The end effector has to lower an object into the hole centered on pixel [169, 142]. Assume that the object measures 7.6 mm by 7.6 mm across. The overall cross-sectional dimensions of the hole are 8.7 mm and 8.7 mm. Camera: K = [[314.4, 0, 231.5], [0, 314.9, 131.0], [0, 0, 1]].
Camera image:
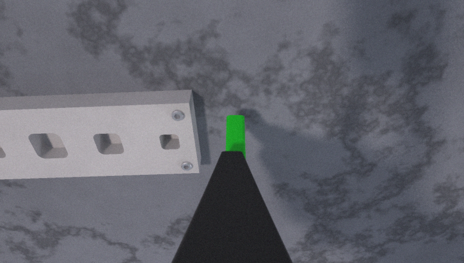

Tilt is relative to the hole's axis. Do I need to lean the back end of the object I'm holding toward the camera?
Yes.

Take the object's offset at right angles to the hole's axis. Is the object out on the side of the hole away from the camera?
No

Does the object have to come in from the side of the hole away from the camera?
No

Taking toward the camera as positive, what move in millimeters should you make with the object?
-16.6 mm

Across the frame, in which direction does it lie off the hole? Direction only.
right

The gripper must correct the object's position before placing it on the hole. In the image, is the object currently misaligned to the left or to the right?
To the right

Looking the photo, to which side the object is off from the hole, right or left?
Right
